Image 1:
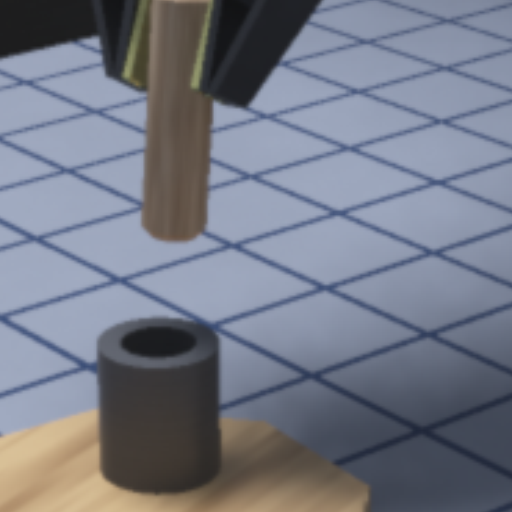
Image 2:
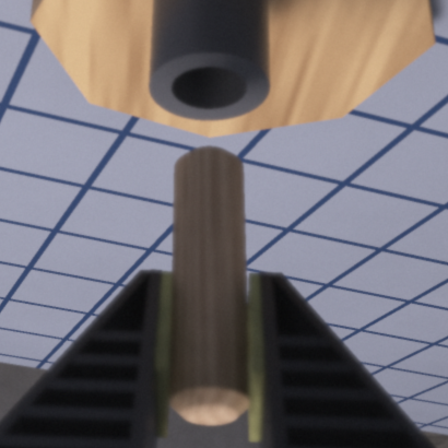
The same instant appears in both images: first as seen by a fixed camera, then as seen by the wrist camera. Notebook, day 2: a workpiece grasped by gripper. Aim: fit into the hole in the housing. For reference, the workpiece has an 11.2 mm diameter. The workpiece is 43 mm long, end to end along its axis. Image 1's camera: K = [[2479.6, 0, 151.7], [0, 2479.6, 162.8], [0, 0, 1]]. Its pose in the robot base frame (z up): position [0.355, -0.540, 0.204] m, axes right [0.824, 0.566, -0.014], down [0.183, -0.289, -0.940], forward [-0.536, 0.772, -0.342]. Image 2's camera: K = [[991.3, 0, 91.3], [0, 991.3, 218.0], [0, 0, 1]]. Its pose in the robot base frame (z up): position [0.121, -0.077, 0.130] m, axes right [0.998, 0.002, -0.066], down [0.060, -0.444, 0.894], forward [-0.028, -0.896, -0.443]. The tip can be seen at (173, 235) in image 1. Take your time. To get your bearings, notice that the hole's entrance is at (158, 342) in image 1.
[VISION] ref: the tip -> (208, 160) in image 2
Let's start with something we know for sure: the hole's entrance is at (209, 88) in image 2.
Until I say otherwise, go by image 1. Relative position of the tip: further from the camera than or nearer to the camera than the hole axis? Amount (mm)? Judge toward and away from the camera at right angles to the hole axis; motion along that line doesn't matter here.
Further, 4.7 mm

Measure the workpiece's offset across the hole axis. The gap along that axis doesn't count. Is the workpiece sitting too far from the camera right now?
Yes

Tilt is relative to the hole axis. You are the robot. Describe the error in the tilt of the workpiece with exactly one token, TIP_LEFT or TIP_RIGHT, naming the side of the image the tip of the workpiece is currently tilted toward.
TIP_LEFT

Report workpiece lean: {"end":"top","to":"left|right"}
{"end":"top","to":"right"}

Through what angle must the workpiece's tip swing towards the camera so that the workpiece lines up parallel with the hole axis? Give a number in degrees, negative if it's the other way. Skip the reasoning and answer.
-4

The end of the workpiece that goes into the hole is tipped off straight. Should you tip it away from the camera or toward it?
away
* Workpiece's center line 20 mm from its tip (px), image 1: (179, 121)
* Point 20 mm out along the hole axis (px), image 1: (156, 232)
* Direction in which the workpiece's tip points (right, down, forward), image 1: [-0.05, 0.96, 0.27]
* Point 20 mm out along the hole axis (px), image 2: (207, 189)
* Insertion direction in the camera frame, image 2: [0.07, -0.89, 0.44]
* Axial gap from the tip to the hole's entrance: 17.6 mm
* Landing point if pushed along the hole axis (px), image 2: (210, 70)
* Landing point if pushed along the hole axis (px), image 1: (174, 330)

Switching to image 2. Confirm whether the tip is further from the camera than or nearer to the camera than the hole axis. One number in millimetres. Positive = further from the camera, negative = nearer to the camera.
-5.5
